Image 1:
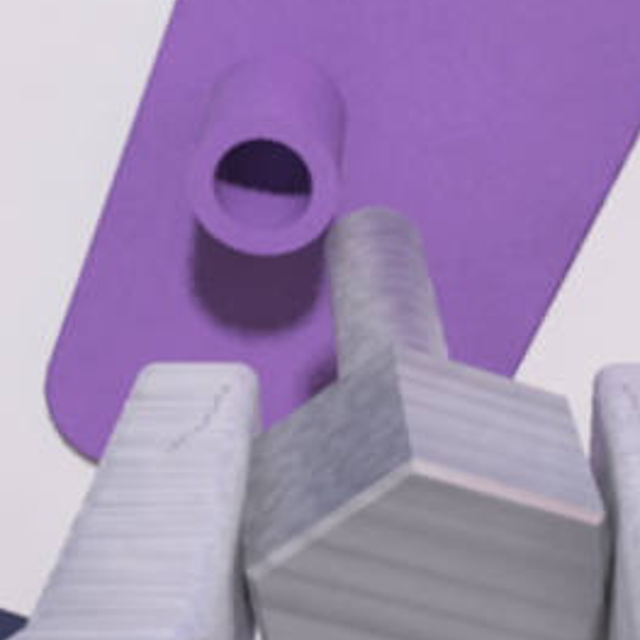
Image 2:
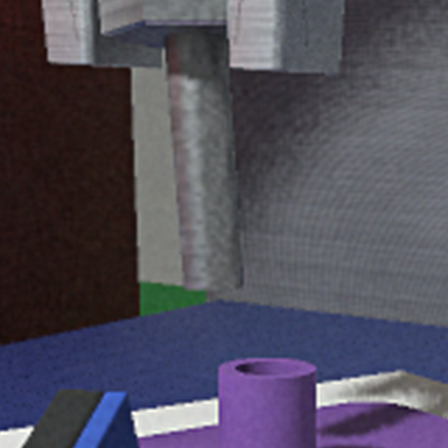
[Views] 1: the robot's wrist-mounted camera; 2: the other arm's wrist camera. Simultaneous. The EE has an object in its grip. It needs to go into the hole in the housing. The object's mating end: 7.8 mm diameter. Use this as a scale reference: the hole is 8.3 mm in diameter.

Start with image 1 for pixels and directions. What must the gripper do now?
Swing the object's back end 6° left and 2° towards the camera, pivoting on its tip. Move the object 10 mm left. Then push it straight in.
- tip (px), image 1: (373,251)
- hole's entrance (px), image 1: (262,185)
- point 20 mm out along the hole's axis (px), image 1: (239,293)
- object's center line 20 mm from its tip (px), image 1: (397,388)
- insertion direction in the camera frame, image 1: [0.00, -0.52, 0.85]
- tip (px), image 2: (214,288)
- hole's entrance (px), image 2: (267,368)
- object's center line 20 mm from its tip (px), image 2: (202,134)
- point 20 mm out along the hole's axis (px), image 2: (265,213)
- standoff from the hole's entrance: 9 mm
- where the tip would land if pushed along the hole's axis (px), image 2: (215,357)
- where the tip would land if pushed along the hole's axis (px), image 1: (376,203)
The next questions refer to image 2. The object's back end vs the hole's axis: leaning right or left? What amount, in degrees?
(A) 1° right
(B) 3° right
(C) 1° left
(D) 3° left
D
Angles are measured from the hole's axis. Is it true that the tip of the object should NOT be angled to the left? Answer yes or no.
no
